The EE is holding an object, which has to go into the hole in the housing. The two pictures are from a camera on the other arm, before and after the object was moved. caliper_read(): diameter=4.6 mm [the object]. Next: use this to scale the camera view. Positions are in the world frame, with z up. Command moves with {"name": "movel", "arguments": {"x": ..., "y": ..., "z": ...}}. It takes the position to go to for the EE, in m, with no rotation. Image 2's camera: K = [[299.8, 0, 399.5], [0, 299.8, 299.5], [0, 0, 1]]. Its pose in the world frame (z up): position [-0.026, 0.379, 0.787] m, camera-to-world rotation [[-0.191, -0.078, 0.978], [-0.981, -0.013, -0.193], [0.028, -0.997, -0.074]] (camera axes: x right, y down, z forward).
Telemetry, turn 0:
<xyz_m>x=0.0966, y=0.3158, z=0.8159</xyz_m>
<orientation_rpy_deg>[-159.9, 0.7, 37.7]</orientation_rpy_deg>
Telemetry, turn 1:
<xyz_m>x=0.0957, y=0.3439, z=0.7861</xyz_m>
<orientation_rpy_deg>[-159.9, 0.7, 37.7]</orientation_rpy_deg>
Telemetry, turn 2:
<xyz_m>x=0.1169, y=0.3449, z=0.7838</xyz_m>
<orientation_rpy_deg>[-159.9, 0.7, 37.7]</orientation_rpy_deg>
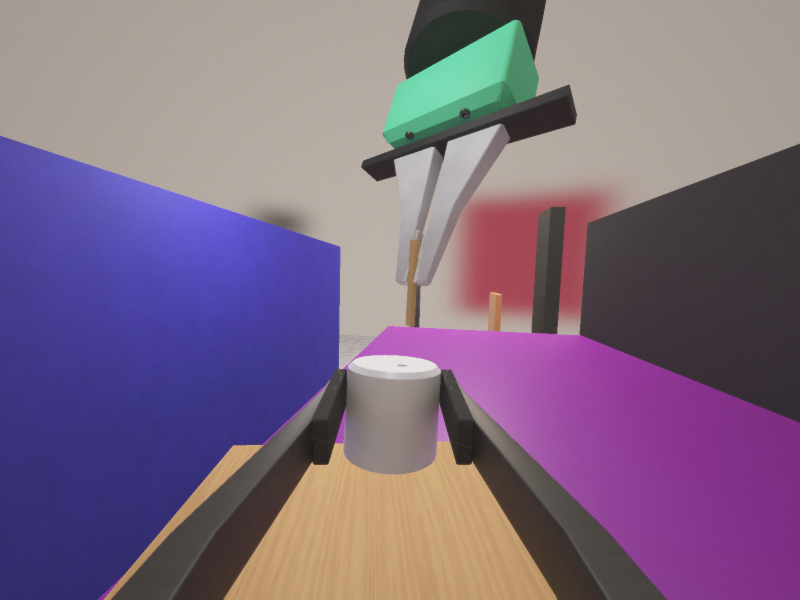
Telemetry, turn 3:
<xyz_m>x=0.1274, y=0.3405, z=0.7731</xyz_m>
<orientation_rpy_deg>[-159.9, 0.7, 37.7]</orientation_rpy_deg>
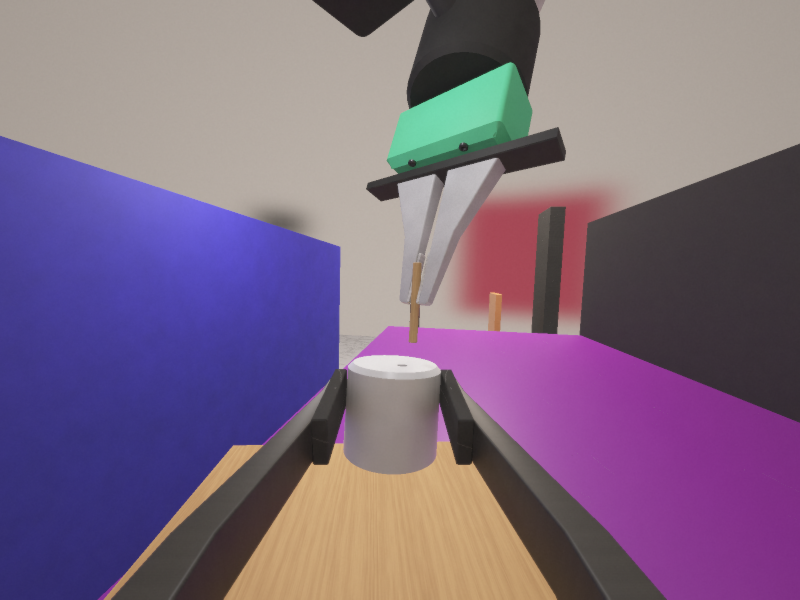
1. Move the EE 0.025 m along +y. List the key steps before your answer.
Now at x=0.1274, y=0.3405, z=0.7731
Move by x=0.0000, y=0.0250, z=0.0000
x: 0.1274 + 0.0000 = 0.1274
y: 0.3405 + 0.0250 = 0.3655
z: 0.7731 + 0.0000 = 0.7731
So: {"name": "movel", "arguments": {"x": 0.1274, "y": 0.3655, "z": 0.7731}}
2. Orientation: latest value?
[-159.9, 0.7, 37.7]
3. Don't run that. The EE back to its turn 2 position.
{"name": "movel", "arguments": {"x": 0.1169, "y": 0.3449, "z": 0.7838}}
